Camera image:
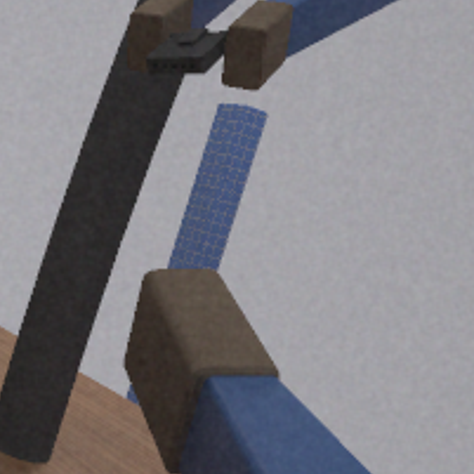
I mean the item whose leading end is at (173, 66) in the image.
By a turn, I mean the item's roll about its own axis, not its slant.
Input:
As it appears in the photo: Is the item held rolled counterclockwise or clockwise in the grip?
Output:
Counterclockwise

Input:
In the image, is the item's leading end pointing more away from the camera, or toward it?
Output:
Toward

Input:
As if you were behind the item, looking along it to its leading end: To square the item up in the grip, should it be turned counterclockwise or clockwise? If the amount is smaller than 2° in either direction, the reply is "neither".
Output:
Counterclockwise

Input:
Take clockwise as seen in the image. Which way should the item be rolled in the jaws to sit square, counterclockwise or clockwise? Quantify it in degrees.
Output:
10.3° clockwise

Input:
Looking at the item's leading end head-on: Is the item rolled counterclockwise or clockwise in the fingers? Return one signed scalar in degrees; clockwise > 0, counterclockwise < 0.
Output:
-10.3
